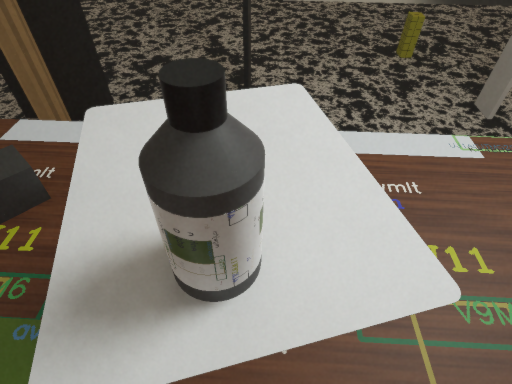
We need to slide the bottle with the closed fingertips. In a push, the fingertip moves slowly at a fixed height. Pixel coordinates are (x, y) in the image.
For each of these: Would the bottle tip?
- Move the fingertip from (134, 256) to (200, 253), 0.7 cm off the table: No
